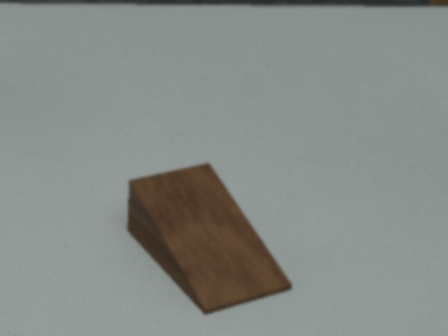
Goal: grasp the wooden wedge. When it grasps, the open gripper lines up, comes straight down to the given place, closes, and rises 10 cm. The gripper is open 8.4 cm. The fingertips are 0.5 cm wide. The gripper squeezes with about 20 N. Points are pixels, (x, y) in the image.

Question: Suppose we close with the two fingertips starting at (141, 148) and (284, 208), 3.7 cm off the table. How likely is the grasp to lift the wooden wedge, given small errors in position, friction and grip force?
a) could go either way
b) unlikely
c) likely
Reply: b
